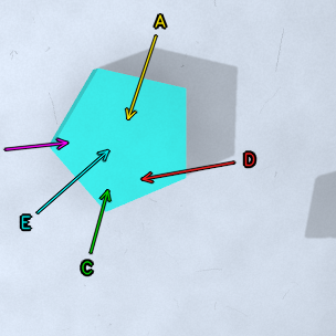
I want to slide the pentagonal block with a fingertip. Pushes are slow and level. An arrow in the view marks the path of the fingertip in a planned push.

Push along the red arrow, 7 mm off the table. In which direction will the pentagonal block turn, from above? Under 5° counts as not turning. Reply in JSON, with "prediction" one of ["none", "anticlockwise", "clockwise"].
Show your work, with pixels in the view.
The push goes from (233, 162) to (142, 179).
In the view, it goes mostly left.
The center of mass is at (121, 139).
The push's line passes below the center of mass.
Pushing left, below the center of mass, turns it clockwise.
Answer: {"prediction": "clockwise"}
